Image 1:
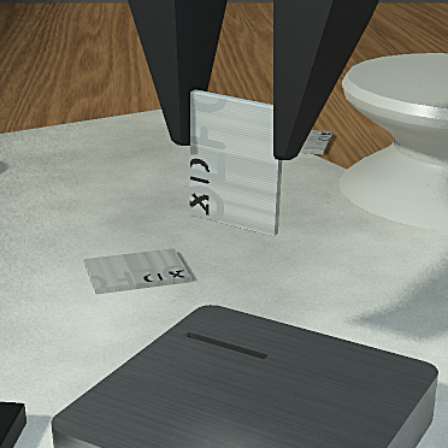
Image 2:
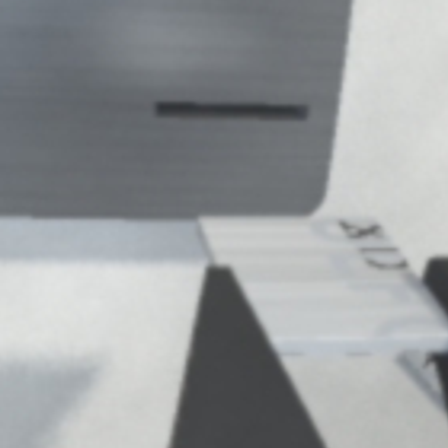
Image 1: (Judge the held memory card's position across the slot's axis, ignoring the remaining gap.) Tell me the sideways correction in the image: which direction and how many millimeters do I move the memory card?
Left, 2.0 mm
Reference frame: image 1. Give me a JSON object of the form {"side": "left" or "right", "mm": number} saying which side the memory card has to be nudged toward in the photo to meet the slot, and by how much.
{"side": "left", "mm": 2.0}
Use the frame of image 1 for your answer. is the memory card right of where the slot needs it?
yes
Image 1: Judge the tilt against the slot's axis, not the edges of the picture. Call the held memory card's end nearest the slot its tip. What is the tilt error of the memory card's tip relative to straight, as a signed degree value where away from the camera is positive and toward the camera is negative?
+2°
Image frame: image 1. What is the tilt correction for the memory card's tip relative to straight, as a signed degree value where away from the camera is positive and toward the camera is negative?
-2°
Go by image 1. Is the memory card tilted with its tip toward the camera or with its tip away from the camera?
It's tilted 2° with its tip away from the camera.
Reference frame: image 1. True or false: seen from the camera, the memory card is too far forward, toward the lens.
False
